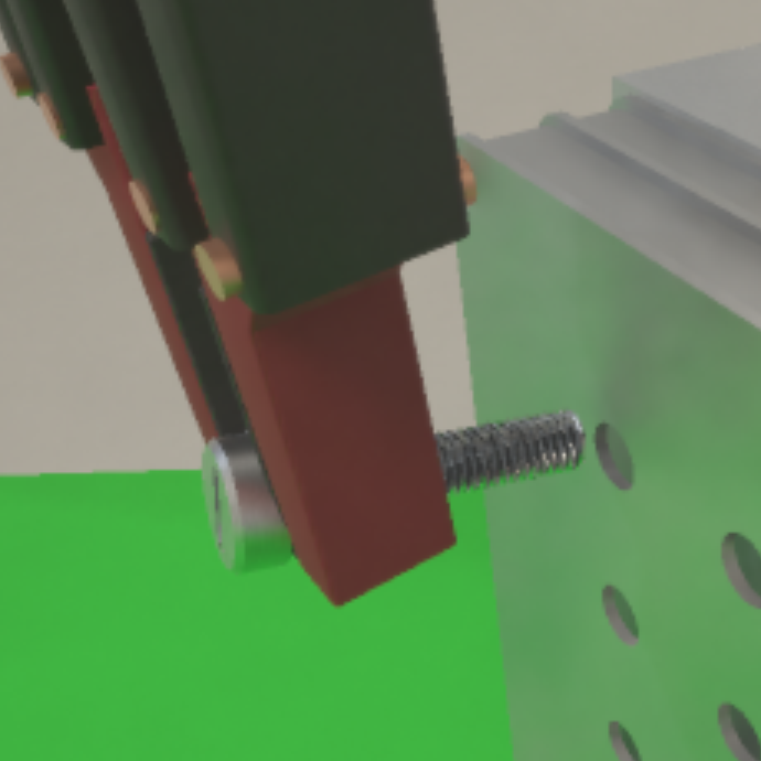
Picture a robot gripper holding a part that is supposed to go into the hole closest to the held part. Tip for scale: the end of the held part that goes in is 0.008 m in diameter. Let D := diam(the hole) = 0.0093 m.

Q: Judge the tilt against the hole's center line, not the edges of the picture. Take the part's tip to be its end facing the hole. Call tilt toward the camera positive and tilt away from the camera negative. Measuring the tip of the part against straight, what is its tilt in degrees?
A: -2°
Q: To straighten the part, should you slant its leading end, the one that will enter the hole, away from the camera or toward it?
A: toward
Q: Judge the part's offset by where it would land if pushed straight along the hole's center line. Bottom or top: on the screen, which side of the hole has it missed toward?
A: top
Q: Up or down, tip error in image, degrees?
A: Down 9°
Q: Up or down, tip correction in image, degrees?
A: Up 9°
